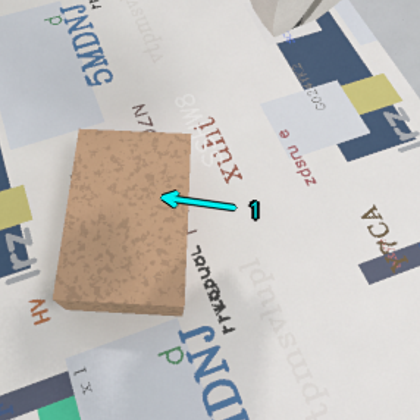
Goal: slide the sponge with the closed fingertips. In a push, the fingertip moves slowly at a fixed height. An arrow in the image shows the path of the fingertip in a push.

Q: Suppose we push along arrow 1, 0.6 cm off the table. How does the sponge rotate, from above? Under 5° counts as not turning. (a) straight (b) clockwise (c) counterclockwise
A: c
